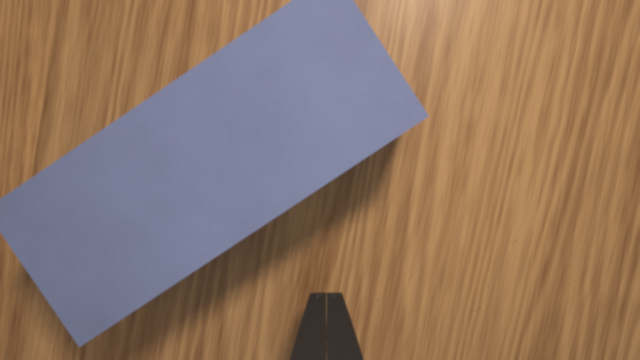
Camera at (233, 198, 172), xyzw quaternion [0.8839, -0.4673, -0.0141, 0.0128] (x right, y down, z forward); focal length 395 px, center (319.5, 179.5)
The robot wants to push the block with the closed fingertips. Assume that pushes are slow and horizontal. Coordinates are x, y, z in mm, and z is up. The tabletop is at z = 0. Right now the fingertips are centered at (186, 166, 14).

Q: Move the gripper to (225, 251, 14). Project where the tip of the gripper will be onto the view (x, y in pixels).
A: (205, 110)

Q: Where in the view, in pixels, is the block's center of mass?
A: (220, 163)

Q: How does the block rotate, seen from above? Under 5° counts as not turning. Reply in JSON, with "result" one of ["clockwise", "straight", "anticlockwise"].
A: {"result": "anticlockwise"}

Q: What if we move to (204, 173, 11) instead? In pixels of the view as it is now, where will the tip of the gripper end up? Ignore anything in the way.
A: (336, 258)

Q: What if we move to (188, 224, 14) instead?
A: (210, 223)

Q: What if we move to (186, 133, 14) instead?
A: (393, 351)
